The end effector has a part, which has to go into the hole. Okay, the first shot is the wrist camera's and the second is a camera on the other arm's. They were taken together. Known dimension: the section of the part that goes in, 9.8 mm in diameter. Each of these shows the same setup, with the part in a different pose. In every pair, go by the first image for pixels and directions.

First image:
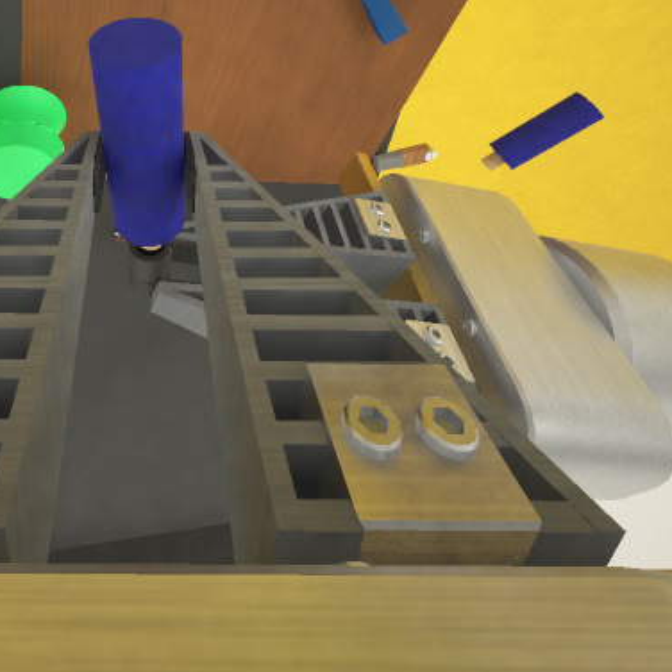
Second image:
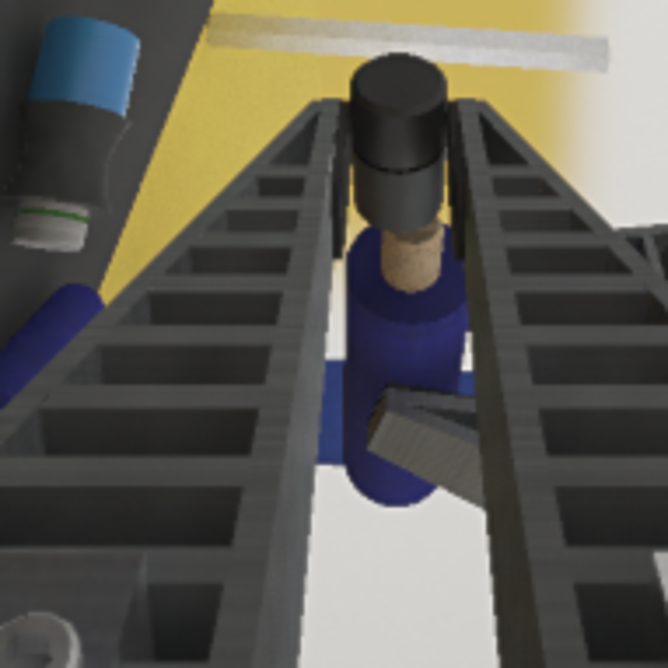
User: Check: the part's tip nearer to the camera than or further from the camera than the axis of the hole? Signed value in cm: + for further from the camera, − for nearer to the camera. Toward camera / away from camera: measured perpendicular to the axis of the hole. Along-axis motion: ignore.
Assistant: -0.24

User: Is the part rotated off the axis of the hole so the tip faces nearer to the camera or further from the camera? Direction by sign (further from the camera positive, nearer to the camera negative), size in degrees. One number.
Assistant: -2.2

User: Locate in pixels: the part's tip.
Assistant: [151, 239]

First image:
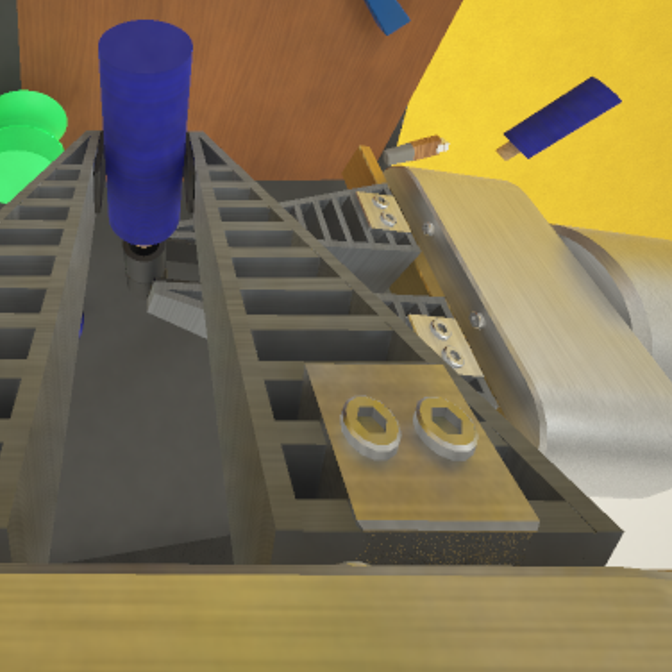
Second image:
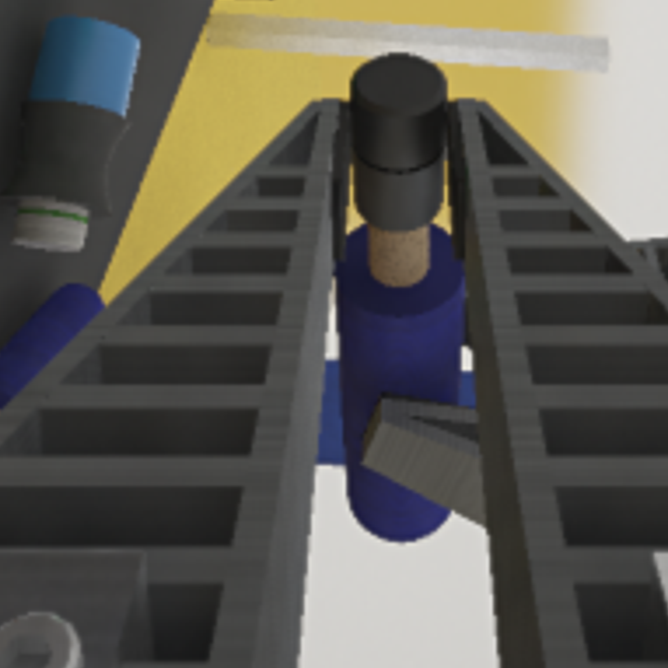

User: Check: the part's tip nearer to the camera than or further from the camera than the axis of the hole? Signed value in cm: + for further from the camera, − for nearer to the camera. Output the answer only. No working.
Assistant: 0.00

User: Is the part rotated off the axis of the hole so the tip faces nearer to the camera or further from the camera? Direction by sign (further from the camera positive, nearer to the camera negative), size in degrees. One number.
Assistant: 0.7

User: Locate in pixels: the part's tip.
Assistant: [143, 235]

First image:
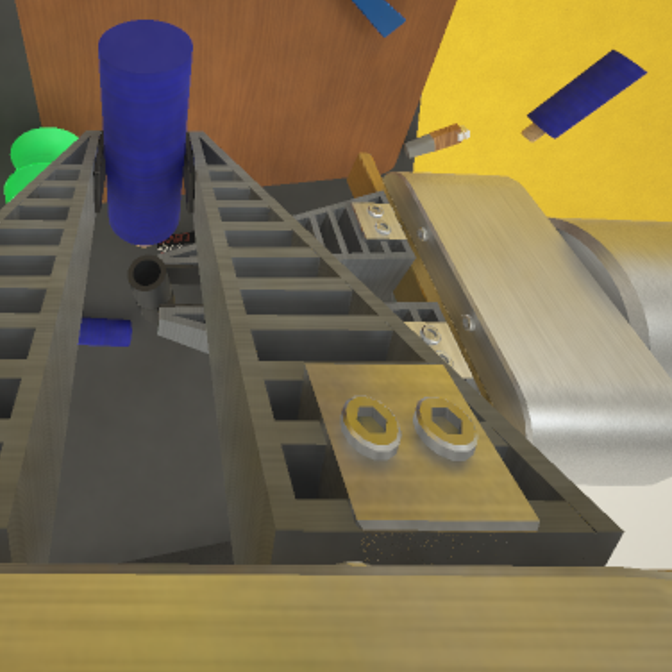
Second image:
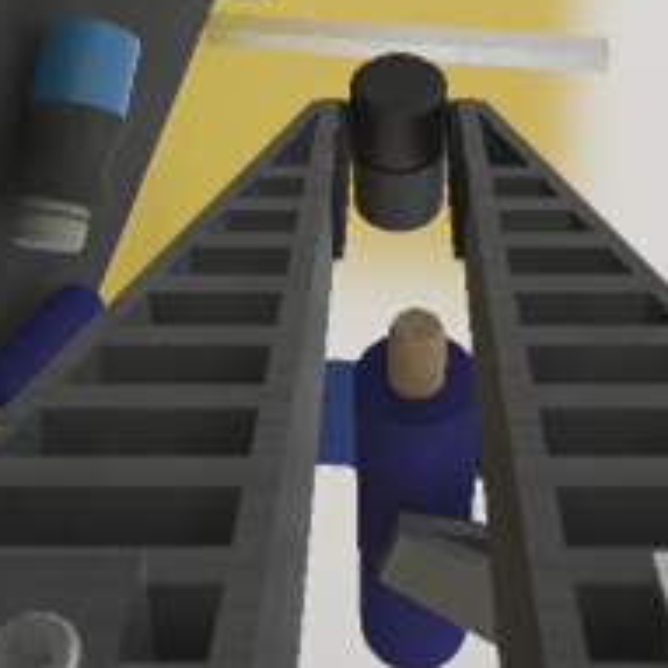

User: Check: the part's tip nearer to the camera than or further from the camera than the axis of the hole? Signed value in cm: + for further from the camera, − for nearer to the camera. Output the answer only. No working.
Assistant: -0.41

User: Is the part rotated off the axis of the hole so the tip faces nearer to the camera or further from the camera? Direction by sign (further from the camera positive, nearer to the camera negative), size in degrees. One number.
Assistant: 3.0

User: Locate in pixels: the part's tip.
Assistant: [143, 235]

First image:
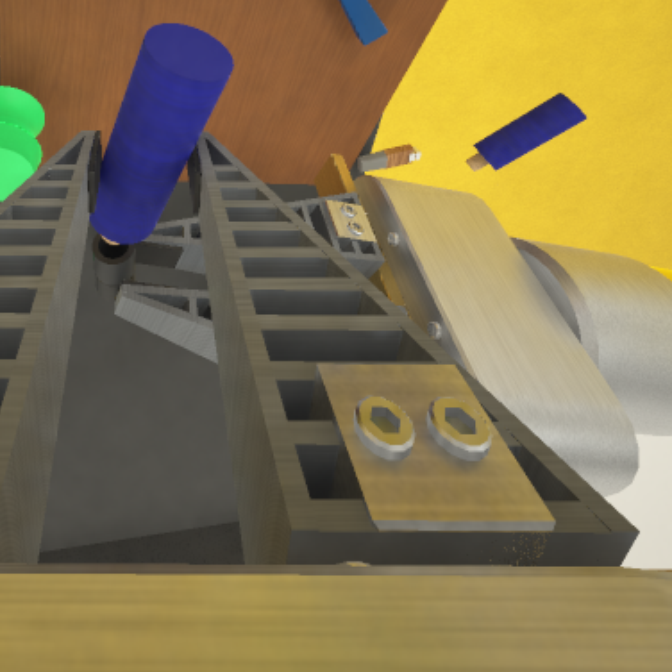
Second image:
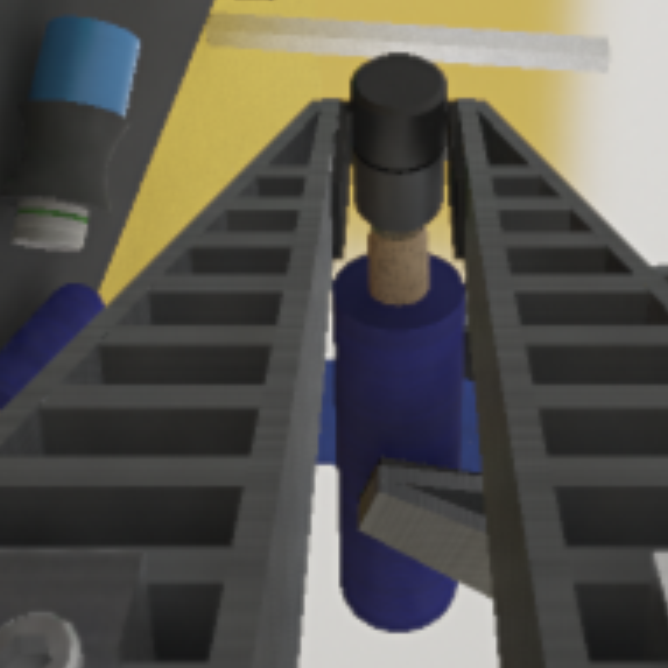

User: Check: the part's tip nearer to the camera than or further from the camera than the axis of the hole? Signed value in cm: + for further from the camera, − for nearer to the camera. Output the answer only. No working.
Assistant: 0.00

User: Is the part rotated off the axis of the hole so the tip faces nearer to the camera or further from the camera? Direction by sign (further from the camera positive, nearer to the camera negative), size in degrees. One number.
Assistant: 1.8

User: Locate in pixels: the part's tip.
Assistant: [113, 233]

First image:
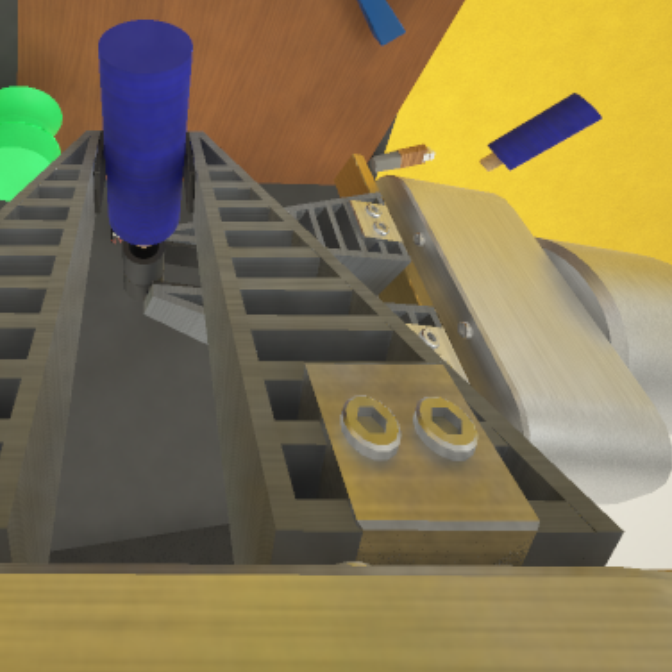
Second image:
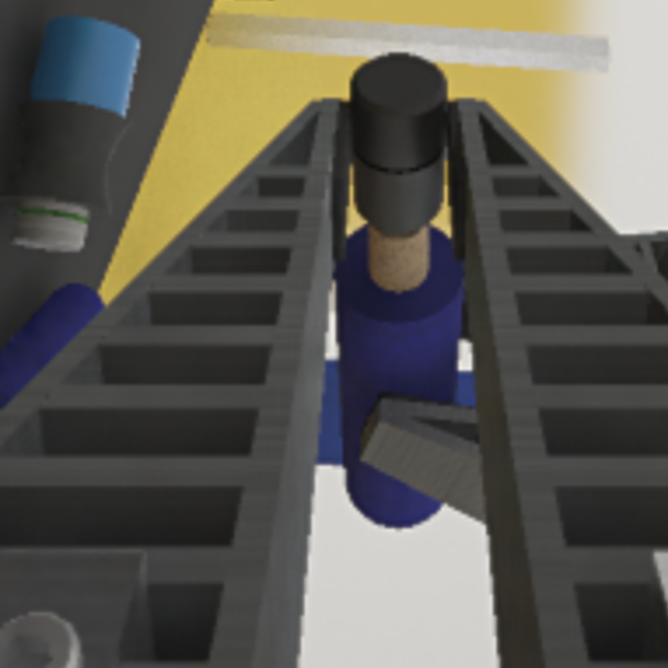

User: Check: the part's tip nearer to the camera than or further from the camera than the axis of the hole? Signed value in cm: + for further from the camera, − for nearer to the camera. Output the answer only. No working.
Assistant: 0.00

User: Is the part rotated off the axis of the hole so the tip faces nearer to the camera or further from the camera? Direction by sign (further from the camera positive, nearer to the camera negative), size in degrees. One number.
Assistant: 0.0

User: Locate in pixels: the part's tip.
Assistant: [143, 235]
